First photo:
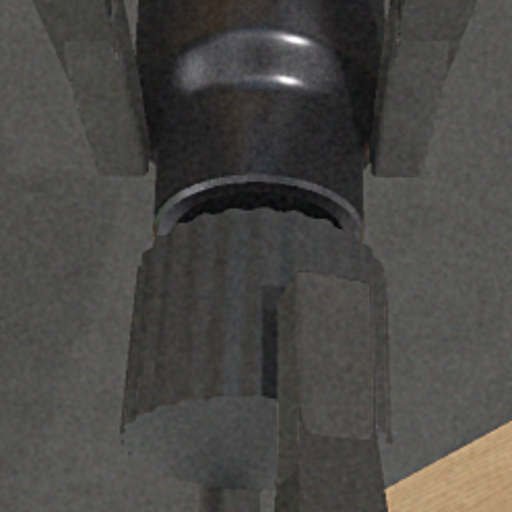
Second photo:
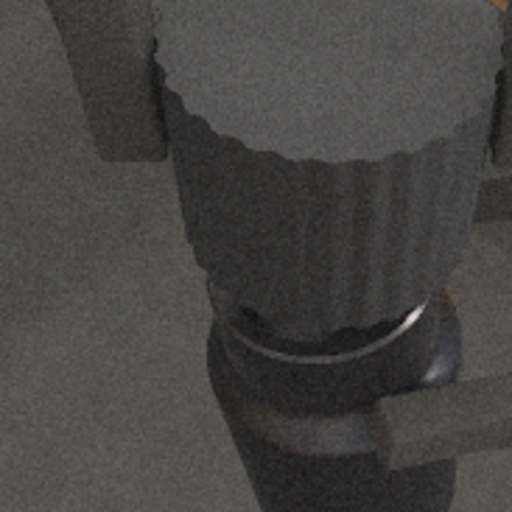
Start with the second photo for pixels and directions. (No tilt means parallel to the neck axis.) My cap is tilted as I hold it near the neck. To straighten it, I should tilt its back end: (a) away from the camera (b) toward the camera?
b

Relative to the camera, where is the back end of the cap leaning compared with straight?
Away from the camera

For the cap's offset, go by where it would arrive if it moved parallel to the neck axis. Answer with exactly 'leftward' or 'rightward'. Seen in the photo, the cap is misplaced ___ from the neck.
rightward

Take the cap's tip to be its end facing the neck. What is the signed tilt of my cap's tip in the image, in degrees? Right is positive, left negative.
-7°
